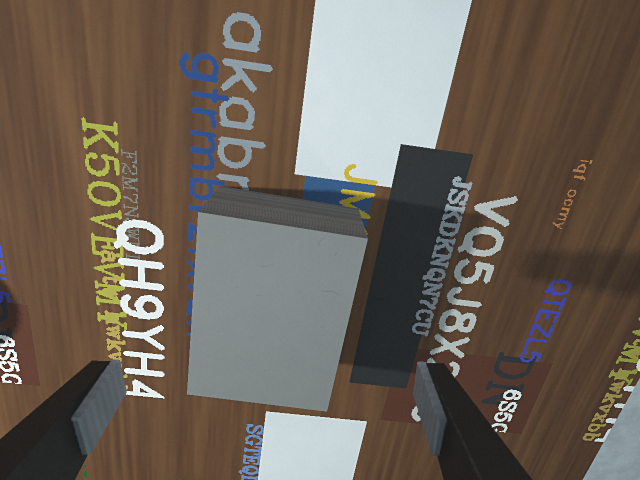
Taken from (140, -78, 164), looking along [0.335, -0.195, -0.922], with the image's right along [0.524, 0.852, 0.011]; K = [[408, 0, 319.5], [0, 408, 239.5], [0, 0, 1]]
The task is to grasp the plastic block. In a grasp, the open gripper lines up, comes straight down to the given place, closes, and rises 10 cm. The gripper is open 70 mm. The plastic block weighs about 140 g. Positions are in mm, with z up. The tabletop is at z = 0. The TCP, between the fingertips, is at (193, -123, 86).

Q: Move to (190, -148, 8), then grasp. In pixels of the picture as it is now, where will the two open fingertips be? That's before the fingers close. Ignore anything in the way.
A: (153, 268) and (317, 270)

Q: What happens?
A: A finger hits the plastic block on the way in.
